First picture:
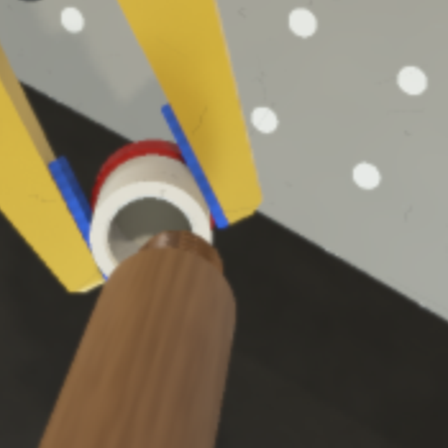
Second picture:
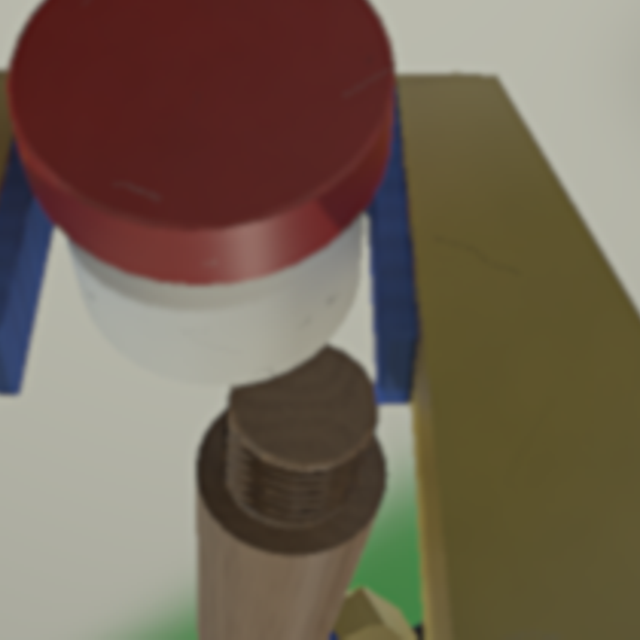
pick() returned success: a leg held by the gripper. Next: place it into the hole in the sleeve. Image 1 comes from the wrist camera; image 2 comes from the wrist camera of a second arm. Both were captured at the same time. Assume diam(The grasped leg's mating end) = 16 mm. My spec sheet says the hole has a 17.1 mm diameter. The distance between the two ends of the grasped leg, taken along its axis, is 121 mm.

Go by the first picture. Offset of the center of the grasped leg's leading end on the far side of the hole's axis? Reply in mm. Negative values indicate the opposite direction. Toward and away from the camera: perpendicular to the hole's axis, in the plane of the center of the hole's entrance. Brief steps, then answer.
The first picture: tip at (178, 270), hole at (150, 239)
The second picture: tip at (304, 400), hole at (219, 260)
Let g be the gap along the axis, d the offset away from the first picture's camera, and s the offset to the right in the first picture
s ≈ 5.7 mm
In the first picture it looks 4.9 mm out along the axis: 0.35 g + 0.94 d - 0.04 s = 4.9
In the second picture it looks 15.5 mm out along the axis: 0.52 g - 0.79 d - 0.34 s = 15.5
Solving: g = 26.7 mm, d = -4.5 mm
Final answer: -4.5

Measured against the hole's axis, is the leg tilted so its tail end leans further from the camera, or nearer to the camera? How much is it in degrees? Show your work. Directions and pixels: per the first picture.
If it were straight, the leg would be seen about 22° from end-on
It's seen about 22° from end-on
Its tail end leans 22 - 22 = 0°
Final answer: 0°

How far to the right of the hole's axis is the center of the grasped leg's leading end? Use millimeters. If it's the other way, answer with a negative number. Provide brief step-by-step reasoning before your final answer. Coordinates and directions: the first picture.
Tip at (178, 270), hole at (150, 239)
Gap along the axis ≈ 26.7 mm
Pushed straight in, it lands at (180, 219)
Its miss has a component of 28.8 px to the right
Scale that way ≈ 5.06 px/mm
Offset = 28.8 / 5.06 = 5.7 mm
Final answer: 5.7

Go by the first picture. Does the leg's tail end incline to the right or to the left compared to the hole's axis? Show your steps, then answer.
Tip at (178, 270)
50 mm back along its center line: (139, 411)
If it were straight, that would be at (174, 415)
The difference has a component of 35.7 px to the left
At about 7.63 px/mm, that's 35.7 / 7.63 = 4.7 mm
Its tail end leans asin(4.7 / 50) = 5° that way, so its tip points to the right
Final answer: left

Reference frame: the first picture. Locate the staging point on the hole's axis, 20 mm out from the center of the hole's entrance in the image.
(146, 277)

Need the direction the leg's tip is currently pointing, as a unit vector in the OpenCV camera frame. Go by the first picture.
[0.13, -0.42, 0.90]

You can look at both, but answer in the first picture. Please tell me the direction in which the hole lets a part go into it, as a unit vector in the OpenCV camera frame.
[0.03, -0.43, 0.90]

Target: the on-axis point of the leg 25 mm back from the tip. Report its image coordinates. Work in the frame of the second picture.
(287, 493)

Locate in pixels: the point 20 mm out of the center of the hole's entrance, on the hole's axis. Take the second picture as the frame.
(230, 362)

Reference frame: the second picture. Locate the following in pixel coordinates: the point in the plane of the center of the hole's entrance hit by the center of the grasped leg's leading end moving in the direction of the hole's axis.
(304, 270)

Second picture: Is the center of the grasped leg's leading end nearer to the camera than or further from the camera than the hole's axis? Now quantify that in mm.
1.5 mm nearer

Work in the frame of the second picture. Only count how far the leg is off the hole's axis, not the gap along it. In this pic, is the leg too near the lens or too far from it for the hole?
Too near
